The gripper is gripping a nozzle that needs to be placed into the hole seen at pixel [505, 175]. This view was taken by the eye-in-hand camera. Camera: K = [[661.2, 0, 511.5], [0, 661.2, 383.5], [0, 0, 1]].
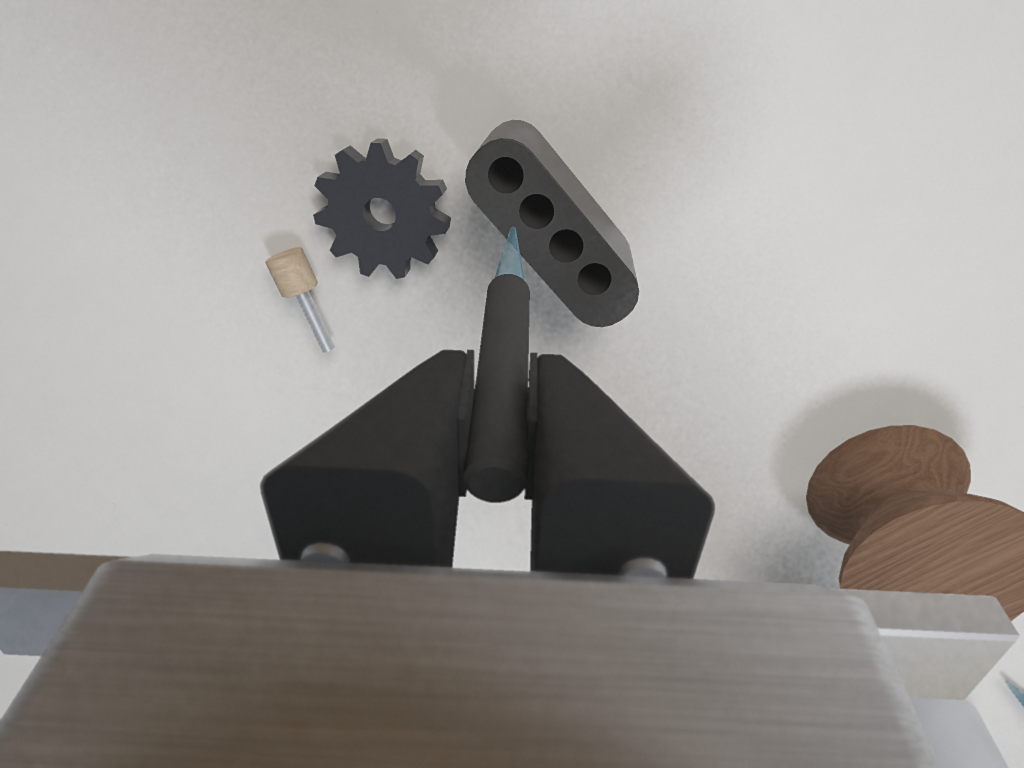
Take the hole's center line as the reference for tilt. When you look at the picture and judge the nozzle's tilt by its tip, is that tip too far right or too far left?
The tip is too far left.

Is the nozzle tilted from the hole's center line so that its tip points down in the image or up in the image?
Up

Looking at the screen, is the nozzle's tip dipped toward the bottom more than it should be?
No

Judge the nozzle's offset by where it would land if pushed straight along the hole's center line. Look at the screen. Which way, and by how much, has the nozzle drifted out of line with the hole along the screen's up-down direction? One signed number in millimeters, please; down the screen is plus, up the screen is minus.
+8.0 mm

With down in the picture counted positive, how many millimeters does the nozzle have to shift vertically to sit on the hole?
-8.0 mm

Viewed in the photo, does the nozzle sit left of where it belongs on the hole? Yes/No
No
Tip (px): (513,229)
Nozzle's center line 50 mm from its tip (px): (505,326)
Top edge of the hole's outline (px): (505,156)
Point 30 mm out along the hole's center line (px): (494,199)
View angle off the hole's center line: 13 degrees
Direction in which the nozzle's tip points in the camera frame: [0.03, -0.59, 0.80]

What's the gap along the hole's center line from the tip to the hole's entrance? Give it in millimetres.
Hard to tell when looking along the axis: about 24 to 46 mm. A look from the side would settle it.
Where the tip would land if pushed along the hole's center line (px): (521,202)
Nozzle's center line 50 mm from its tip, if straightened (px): (491,299)
